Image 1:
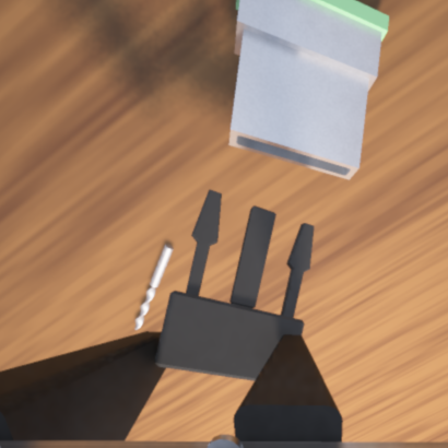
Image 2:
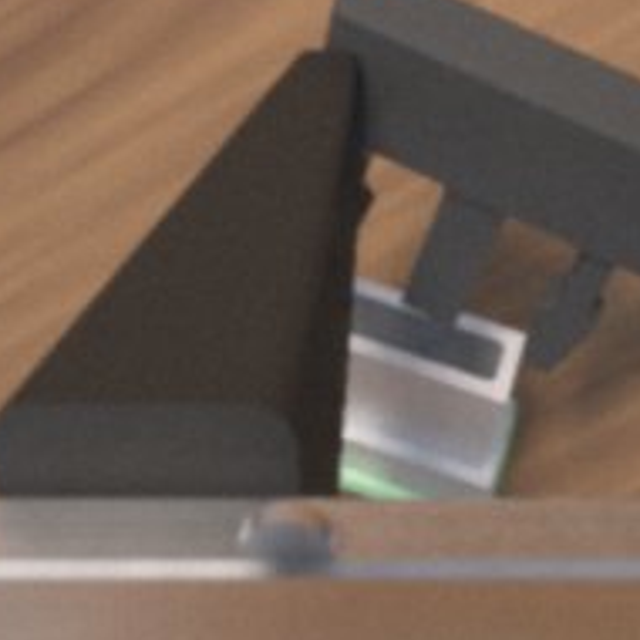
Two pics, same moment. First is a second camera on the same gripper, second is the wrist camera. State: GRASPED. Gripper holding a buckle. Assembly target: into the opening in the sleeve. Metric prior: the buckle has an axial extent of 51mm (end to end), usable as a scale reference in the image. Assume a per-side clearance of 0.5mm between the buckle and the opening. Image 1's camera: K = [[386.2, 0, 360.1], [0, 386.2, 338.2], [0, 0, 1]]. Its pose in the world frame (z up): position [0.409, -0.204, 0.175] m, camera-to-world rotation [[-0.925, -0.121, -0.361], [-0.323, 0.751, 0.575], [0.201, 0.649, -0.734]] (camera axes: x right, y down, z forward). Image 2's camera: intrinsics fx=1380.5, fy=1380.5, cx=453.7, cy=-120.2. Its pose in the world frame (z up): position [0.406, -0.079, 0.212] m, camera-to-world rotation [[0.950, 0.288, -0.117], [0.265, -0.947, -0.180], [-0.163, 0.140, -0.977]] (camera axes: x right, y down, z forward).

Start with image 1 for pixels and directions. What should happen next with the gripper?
Tilt the buckle's rear end 5.5° right and 4.8° toward the camera, pivoting on its leading end. Roll it 4.7° counterclockwise, as seen from its rear end. Shift the buckle 8 mm right and 4 mm away from the camera. Then slide it straight in.
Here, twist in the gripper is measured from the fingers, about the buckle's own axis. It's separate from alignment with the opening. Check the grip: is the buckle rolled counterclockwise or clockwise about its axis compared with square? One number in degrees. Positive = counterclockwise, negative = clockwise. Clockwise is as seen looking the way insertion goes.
-21.6
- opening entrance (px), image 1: (295, 156)
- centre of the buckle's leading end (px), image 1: (263, 210)
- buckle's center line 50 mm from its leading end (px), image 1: (227, 372)
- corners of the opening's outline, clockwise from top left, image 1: (237, 134), (351, 169), (345, 176), (235, 143)
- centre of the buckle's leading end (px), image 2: (433, 300)
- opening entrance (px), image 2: (371, 318)
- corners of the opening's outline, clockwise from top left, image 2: (252, 256), (507, 343), (495, 384), (235, 294)
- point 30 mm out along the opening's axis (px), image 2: (382, 223)
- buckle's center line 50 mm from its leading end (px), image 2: (534, 65)
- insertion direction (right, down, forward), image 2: [-0.09, 0.62, 0.78]
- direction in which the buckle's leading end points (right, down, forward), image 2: [-0.20, 0.66, 0.73]
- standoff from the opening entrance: 20 mm
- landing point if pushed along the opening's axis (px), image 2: (421, 360)
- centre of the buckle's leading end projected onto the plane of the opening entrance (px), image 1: (271, 144)
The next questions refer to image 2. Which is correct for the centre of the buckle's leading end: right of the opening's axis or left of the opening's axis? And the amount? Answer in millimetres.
right, 7 mm
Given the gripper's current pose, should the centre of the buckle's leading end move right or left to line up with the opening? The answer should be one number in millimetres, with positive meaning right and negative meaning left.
-7
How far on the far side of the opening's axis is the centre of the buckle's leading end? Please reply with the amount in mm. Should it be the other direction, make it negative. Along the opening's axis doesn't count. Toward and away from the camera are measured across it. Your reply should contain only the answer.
-4
